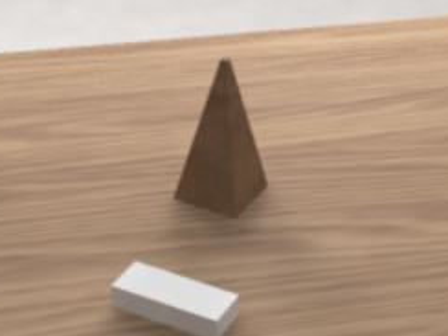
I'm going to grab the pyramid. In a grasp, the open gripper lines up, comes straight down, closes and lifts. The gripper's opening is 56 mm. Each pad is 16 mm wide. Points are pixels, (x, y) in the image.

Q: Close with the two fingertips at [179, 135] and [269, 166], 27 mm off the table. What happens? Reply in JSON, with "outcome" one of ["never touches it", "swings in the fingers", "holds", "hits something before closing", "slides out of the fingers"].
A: {"outcome": "holds"}
